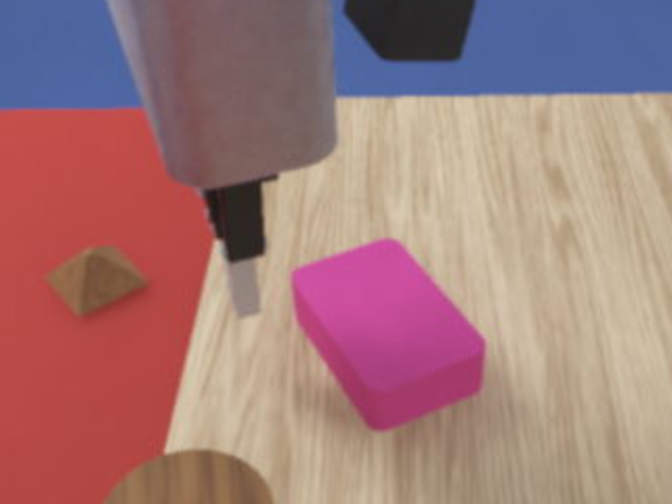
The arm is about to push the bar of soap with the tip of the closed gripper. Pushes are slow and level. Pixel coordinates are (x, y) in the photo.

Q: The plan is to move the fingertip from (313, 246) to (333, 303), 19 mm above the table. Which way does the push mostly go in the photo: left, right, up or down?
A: down

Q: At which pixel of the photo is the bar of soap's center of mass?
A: (384, 328)

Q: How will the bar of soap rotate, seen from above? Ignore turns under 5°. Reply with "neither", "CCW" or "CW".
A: CCW
